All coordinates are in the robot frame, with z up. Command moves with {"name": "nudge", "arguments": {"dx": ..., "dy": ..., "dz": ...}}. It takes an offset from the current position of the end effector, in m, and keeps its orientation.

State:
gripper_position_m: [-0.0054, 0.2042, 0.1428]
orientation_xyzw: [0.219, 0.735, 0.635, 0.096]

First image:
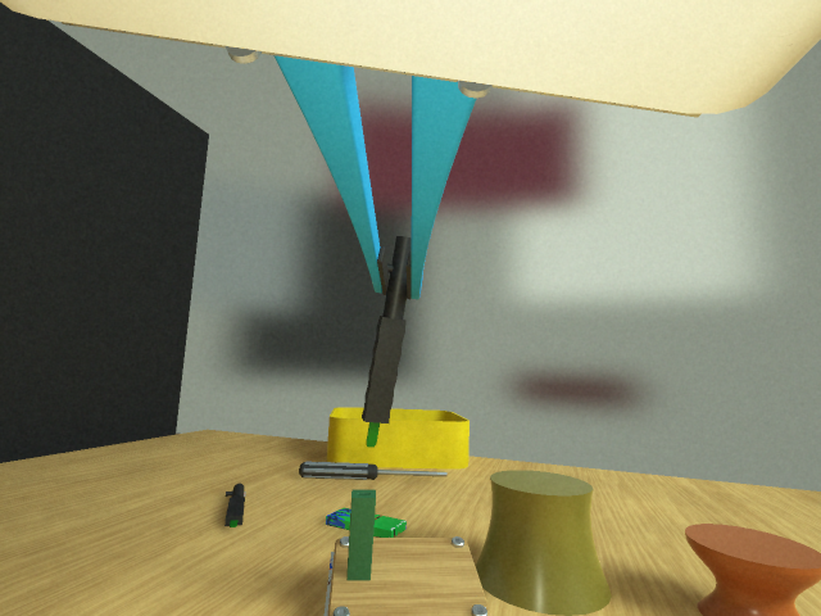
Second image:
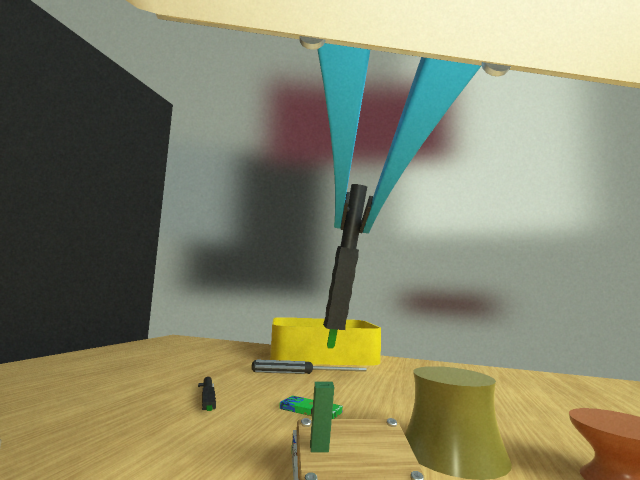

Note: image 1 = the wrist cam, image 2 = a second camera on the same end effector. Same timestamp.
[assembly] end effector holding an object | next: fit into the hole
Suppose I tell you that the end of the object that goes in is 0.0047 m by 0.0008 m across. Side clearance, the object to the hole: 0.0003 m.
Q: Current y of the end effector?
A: 0.2042 m
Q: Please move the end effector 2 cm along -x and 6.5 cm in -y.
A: {"name": "nudge", "arguments": {"dx": -0.0200, "dy": -0.0650, "dz": 0.0000}}
